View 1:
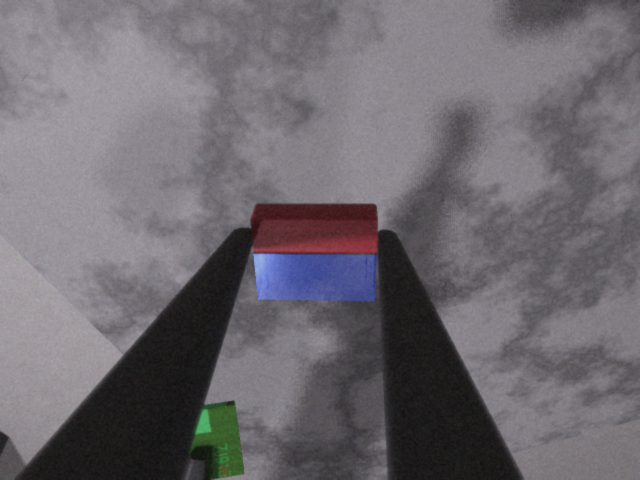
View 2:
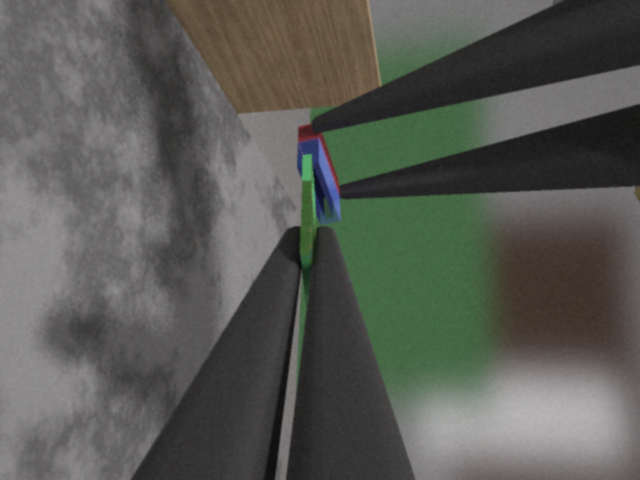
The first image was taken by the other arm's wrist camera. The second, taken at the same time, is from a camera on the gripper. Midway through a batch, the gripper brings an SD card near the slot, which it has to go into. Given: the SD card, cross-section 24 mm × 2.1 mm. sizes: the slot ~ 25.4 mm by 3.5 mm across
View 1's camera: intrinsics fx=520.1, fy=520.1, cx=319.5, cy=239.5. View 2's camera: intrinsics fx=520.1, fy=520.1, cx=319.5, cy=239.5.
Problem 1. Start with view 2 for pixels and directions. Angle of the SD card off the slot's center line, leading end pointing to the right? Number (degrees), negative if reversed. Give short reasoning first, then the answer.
Leading end at x=310, y=190
30 mm back along its center line: x=309, y=282
If it were straight, that would be at x=309, y=283
The difference has a component of 0.3 px to the left
At about 4.51 px/mm, that's 0.3 / 4.51 = 0.1 mm
Its tail end leans asin(0.1 / 30) = 0° that way
Answer: 0
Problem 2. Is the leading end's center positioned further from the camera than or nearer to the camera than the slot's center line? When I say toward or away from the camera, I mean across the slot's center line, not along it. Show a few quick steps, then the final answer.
View 2: leading end at x=310, y=190, slot at x=319, y=195
View 1: leading end at x=193, y=408, slot at x=316, y=291
Let g be the gap along the axis, d the offset away from view 2's camera, and s the offset to the right in view 2
s ≈ -2.9 mm
In view 2 it looks -1.3 mm out along the axis: 0.69 g + 0.73 d + 0.01 s = -1.3
In view 1 it looks -36.6 mm across the axis (right is positive): 0.98 d + 0.21 s = -36.6
Solving: g = 37.0 mm, d = -36.7 mm
Answer: nearer
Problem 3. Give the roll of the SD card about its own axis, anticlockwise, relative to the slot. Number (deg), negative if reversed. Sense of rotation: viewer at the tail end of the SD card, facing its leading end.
-13
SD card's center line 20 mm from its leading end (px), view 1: x=201, y=453
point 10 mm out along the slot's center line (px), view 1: x=317, y=320
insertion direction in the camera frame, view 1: [-0.02, -0.86, -0.51]
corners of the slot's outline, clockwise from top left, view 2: x=304, y=170, x=314, y=168, x=333, y=218, x=324, y=220
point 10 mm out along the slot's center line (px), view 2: x=319, y=215
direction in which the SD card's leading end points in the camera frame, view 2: [0.00, -0.74, 0.67]
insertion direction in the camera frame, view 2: [-0.01, -0.75, 0.66]
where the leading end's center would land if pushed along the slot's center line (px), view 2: x=311, y=108
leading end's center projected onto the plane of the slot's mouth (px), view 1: x=172, y=307
